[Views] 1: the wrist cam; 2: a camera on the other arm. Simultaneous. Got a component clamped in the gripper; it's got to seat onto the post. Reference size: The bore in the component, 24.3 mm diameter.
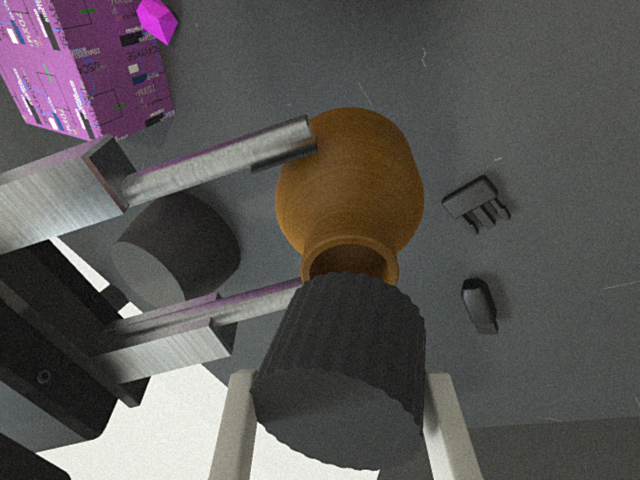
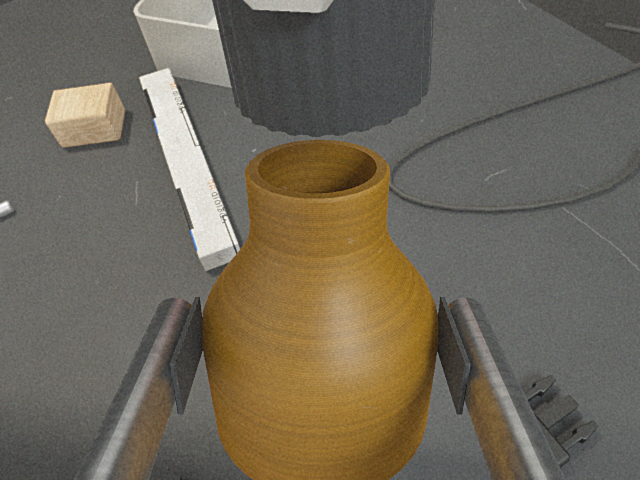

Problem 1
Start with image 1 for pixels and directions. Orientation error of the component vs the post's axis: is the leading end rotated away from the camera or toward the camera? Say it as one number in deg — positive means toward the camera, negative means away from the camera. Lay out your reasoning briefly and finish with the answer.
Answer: If it were straight, the component would be seen about 49° from end-on
It's seen about 48° from end-on
Its back end leans 49 - 48 = 1° toward the camera, so its leading end points away from the camera
=> -1

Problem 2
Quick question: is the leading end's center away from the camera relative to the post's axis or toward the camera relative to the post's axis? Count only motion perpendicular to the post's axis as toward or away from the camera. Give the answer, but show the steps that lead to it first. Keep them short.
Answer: Image 1: leading end at [354, 324], post at [349, 276]
Image 2: leading end at [330, 83], post at [317, 165]
Let g be the gap along the axis, d the offset away from image 1's camera, and s the offset to the right in image 1
s ≈ 0.9 mm
In image 1 it looks 10.3 mm out along the axis: 0.67 g + 0.74 d - 0.01 s = 10.3
In image 2 it looks 12.1 mm out along the axis: 0.91 g - 0.11 d + 0.4 s = 12.1
Solving: g = 13.1 mm, d = 2.0 mm
=> away

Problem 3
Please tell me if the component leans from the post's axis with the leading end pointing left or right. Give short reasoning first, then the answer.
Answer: Leading end at [354, 324]
20 mm back along its center line: [333, 412]
If it were straight, that would be at [357, 416]
The difference has a component of 23.2 px left
At about 5.92 px/mm, that's 23.2 / 5.92 = 3.9 mm
Its back end leans asin(3.9 / 20) = 11° that way, so its leading end points right
=> right

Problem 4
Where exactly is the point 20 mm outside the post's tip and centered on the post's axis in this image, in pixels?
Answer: [350, 345]

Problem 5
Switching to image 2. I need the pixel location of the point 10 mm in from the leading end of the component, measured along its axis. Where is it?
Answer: [325, 15]

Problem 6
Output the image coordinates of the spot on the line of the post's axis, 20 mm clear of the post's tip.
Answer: [315, 36]

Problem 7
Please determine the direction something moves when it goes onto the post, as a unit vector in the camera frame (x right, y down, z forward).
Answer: [0.01, 0.84, 0.54]

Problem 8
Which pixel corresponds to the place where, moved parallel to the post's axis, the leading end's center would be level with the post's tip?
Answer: [330, 164]

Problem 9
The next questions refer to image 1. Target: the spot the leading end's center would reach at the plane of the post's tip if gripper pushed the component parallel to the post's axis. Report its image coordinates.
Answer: [353, 282]
